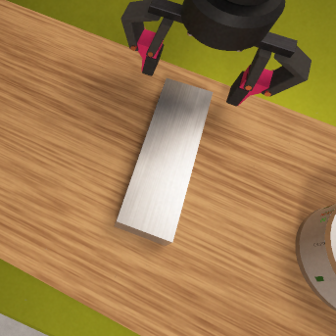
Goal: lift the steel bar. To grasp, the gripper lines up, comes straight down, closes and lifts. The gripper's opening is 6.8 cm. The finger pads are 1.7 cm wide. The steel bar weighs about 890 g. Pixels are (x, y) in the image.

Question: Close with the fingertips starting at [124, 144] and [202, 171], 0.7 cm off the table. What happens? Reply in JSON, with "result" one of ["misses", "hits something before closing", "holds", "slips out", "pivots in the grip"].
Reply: {"result": "holds"}
